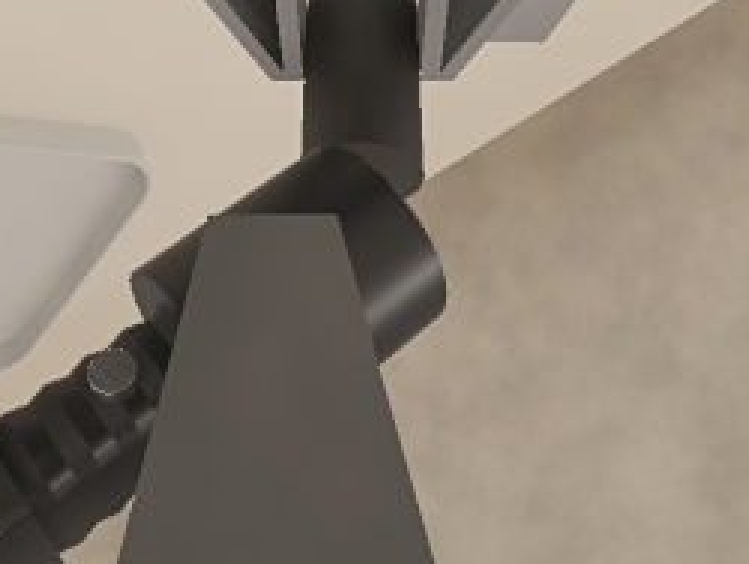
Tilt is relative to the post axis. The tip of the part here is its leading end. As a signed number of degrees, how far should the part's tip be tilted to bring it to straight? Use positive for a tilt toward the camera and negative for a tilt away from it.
+7°
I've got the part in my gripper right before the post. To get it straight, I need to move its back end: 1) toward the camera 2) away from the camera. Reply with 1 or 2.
2
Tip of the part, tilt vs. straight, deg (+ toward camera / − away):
-7°
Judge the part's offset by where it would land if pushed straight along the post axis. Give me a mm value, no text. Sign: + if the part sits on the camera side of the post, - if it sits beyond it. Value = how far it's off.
2
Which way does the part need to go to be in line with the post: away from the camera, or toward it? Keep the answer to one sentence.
It needs to go away from the camera.
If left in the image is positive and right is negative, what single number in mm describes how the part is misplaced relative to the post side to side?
-1 mm
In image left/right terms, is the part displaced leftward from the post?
No
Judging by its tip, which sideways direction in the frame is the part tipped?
Right
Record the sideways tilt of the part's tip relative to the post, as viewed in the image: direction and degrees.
Right, 48°
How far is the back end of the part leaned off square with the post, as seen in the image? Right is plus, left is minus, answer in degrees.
-48°
